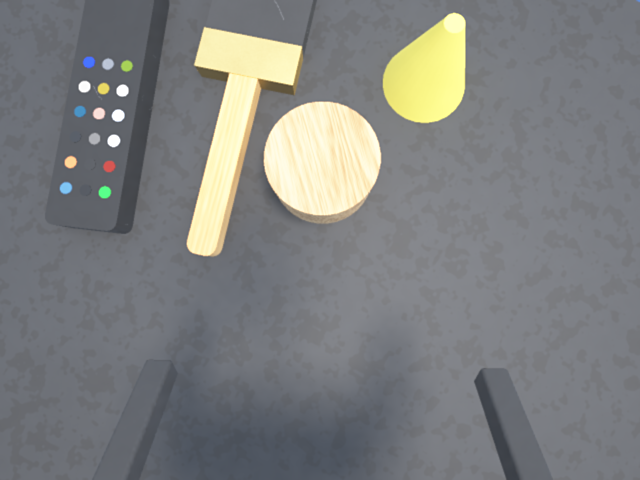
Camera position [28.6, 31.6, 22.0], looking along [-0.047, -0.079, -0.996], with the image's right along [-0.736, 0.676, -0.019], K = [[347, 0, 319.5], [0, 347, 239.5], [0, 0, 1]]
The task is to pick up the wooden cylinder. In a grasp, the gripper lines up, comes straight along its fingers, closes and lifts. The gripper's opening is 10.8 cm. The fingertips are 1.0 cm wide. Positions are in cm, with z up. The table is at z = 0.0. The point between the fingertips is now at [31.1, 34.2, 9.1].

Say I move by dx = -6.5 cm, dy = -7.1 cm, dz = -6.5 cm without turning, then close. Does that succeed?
Yes.

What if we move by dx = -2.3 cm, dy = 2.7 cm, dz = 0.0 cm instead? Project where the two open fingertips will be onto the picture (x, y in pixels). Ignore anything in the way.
[273, 379] and [578, 387]

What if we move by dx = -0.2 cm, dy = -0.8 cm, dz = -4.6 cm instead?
[207, 327] and [427, 332]
